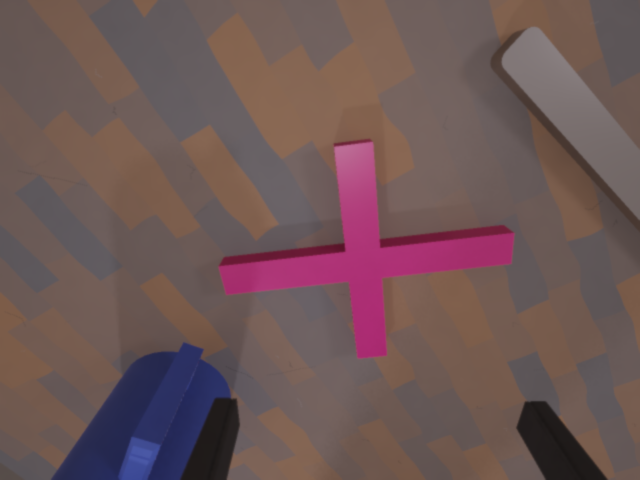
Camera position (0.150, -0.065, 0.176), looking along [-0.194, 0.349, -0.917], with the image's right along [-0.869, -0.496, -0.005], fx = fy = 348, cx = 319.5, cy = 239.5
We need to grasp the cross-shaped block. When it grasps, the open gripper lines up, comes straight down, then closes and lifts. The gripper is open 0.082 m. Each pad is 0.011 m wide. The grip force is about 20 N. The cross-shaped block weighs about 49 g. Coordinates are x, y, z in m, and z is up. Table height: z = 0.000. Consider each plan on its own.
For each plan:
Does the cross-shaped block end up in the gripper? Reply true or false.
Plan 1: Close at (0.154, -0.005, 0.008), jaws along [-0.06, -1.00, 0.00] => false
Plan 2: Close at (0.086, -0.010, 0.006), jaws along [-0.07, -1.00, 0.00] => true
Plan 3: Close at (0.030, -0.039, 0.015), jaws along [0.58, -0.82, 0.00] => false
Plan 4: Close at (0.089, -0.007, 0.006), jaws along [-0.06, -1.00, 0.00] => true
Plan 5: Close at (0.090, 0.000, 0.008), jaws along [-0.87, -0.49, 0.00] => false
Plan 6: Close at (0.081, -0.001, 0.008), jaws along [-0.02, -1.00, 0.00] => true
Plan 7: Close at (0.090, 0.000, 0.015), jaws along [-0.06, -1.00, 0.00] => false
